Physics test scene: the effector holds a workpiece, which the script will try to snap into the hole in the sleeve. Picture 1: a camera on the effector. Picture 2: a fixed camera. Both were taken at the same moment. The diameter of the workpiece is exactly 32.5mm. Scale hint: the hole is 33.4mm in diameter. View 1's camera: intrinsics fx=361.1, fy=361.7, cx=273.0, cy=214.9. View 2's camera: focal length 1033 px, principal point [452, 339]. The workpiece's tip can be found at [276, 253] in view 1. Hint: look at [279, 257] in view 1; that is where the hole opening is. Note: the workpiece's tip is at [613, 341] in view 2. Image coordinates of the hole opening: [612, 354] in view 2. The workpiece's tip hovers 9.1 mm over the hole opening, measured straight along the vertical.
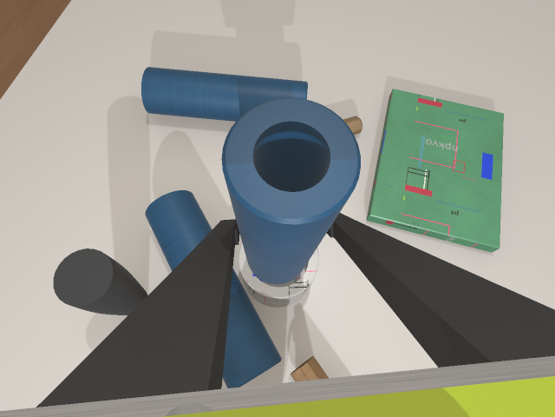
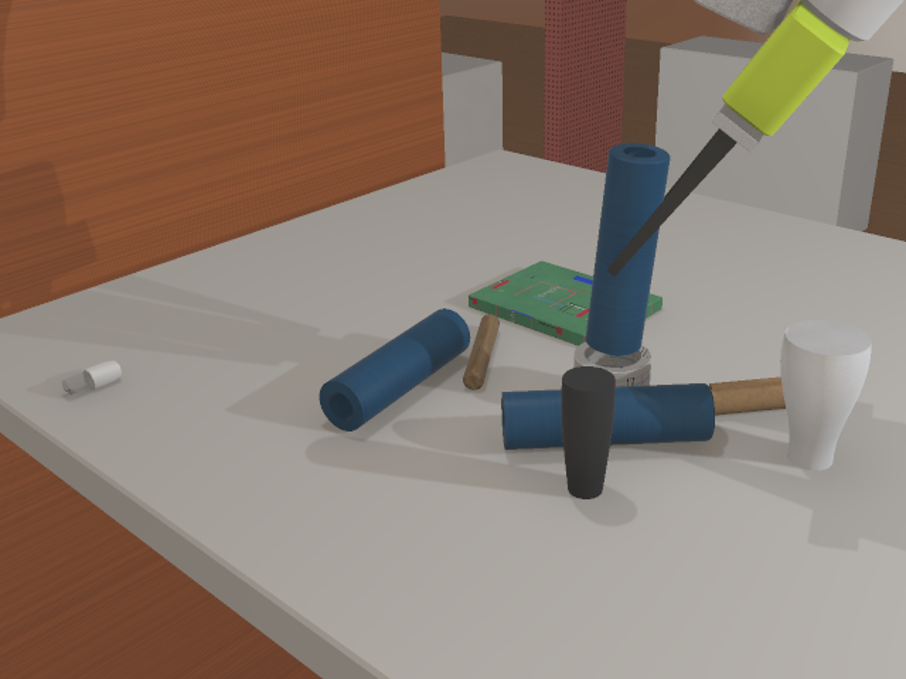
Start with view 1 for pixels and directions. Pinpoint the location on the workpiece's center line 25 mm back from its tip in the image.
[278, 243]

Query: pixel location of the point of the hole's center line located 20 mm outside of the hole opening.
[280, 246]

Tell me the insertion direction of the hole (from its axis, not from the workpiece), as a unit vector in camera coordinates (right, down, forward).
[-0.02, 0.38, 0.92]

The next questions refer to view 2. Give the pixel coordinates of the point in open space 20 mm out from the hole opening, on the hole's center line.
[613, 323]

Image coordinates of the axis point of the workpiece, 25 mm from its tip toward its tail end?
[618, 303]

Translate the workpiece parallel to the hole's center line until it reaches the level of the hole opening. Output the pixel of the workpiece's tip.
[612, 355]

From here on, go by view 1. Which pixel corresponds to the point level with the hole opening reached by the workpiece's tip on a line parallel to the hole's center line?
[276, 258]

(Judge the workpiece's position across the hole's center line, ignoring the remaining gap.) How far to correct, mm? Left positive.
-1 mm

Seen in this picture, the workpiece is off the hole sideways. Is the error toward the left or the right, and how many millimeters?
Toward the left, 1 mm

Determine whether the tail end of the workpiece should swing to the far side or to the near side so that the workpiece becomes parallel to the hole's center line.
far side

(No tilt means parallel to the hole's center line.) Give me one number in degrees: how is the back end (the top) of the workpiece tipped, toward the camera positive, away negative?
+5°

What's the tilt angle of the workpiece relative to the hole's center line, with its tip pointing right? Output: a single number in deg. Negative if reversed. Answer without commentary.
-1

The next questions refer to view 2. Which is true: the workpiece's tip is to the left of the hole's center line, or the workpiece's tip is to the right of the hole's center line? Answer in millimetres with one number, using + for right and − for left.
0
